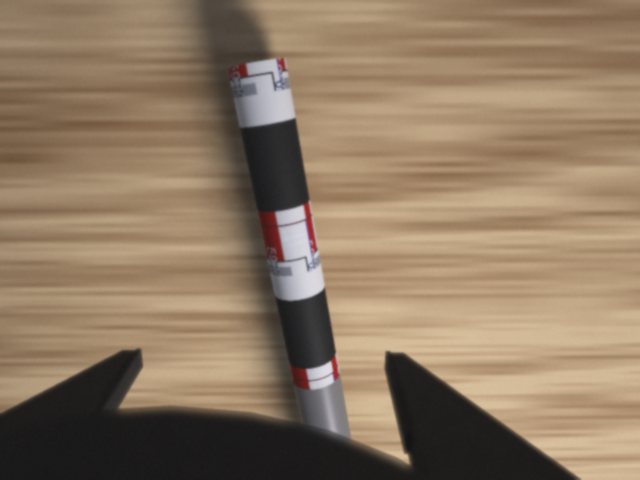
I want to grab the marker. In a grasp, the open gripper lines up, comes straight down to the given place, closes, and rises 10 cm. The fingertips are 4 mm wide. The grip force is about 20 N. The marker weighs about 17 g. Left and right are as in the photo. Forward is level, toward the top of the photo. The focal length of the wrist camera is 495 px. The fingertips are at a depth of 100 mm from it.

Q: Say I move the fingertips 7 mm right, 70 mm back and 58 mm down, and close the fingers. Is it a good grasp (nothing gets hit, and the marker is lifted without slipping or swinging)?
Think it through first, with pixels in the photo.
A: Open fingertips: (239, 442) and (376, 443)
Their height above the table: 6 mm
Way in: clear.
The fingers overlap it by 10 mm from their tips.
Width at the pads: 16 mm
Once gripped, the pads press on it about 5° from head-on.
Weight: about 17 g
Center of mass: (300, 295), 59 mm horizontally from the middle of where it's gripped
The pads can hold that.
Answer: Yes.
